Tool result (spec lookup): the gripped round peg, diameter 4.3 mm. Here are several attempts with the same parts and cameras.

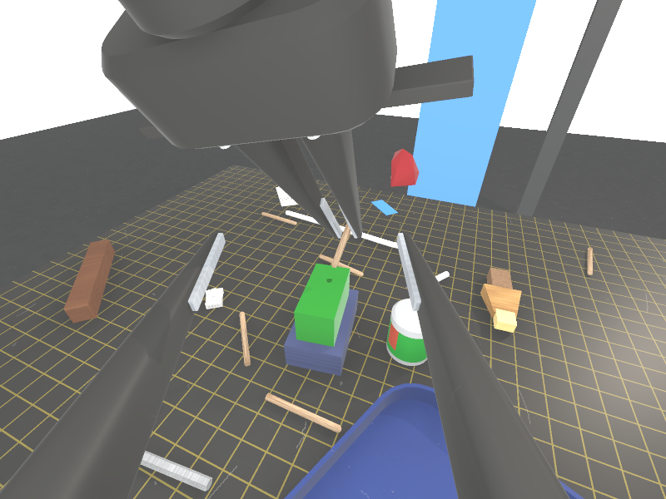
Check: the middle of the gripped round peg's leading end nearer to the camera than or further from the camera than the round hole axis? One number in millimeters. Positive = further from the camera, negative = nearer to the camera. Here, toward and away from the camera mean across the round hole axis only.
0.2

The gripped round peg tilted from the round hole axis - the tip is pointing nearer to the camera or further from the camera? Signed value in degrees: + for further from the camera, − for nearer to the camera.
5

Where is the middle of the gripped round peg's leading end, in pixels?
(333, 266)

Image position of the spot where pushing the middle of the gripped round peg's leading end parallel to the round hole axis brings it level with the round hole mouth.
(333, 280)

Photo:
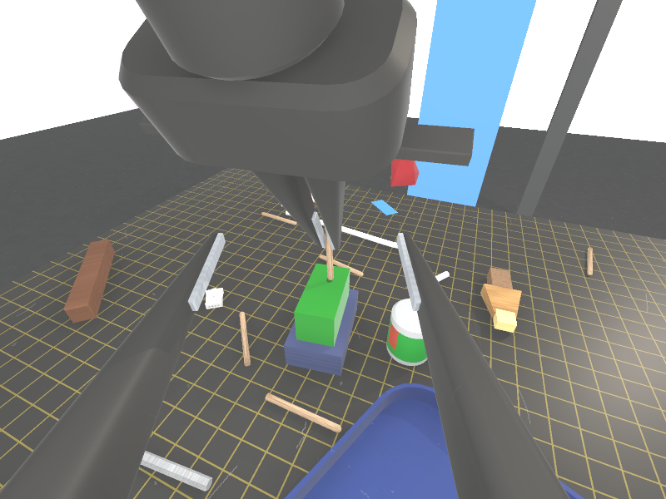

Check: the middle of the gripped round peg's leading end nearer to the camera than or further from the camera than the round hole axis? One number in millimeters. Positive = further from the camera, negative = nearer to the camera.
-0.3

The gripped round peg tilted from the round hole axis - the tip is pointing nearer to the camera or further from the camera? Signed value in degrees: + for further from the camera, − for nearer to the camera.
-1

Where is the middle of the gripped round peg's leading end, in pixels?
(330, 279)

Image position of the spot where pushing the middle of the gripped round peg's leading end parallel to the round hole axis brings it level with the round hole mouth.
(330, 280)

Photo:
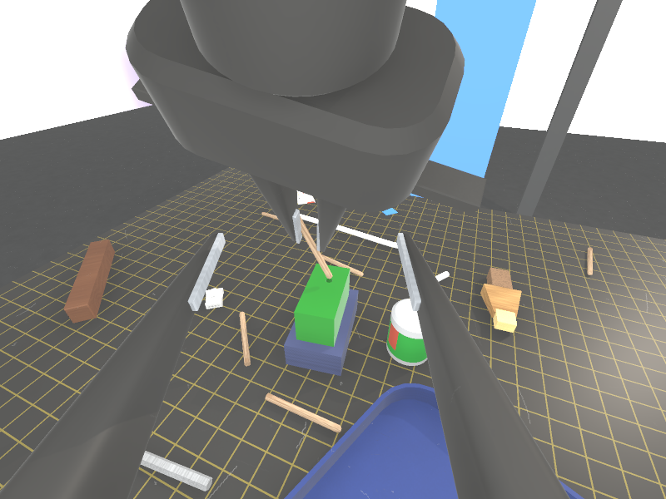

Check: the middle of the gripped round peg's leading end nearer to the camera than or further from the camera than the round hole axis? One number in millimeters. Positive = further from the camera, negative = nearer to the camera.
-4.0

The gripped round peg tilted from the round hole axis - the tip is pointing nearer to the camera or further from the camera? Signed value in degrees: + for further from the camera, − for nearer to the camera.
-2

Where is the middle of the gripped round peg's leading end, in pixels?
(330, 278)

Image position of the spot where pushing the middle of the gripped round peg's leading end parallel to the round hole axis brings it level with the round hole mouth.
(330, 284)

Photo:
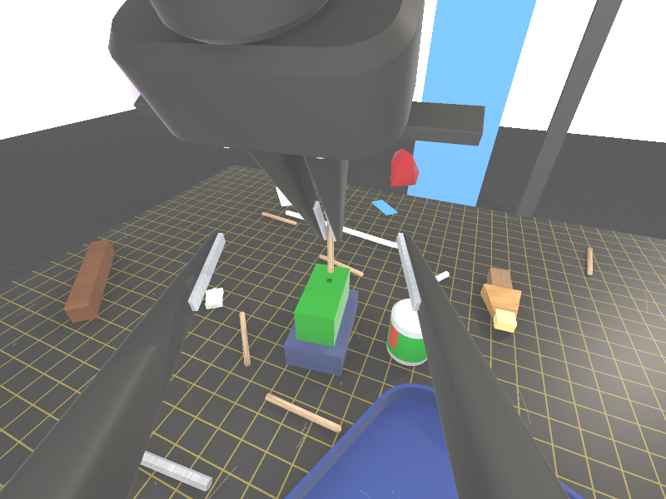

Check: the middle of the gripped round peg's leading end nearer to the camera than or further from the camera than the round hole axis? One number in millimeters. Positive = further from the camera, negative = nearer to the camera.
-1.6

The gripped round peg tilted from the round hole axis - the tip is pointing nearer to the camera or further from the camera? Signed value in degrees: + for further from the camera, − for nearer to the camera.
0

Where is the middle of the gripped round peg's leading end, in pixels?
(330, 272)

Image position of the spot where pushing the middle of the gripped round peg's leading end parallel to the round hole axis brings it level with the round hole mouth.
(330, 281)

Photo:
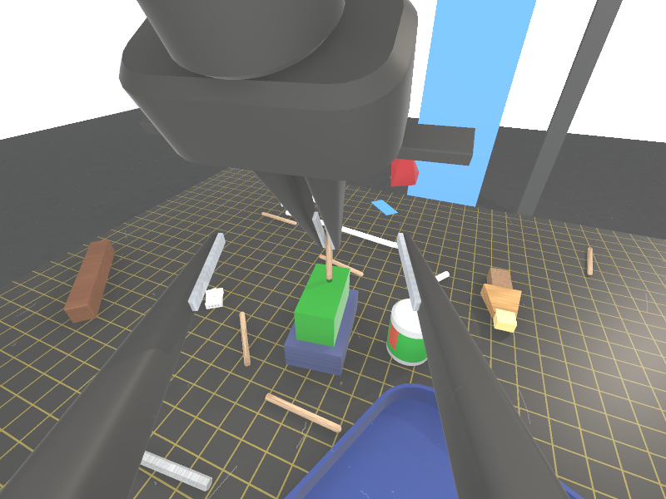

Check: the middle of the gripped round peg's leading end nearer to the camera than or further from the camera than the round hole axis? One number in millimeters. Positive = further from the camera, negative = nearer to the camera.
0.0

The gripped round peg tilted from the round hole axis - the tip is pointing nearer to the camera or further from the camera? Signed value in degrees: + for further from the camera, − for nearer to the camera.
0

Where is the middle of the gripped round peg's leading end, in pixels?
(329, 279)

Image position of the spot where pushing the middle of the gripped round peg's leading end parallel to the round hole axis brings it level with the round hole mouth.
(329, 280)

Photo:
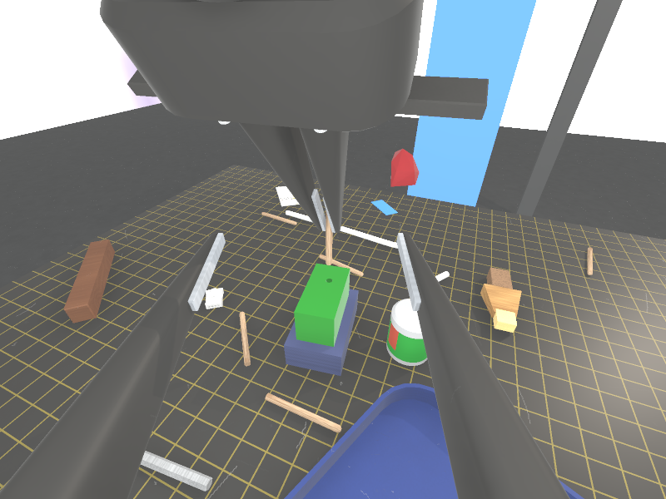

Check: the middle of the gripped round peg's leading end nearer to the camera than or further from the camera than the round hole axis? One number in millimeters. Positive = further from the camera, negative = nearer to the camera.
-1.3

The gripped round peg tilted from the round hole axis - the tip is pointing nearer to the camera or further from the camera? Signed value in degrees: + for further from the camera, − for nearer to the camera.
0

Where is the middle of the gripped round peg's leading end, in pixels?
(328, 264)

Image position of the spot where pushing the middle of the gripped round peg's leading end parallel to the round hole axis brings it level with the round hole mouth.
(328, 281)
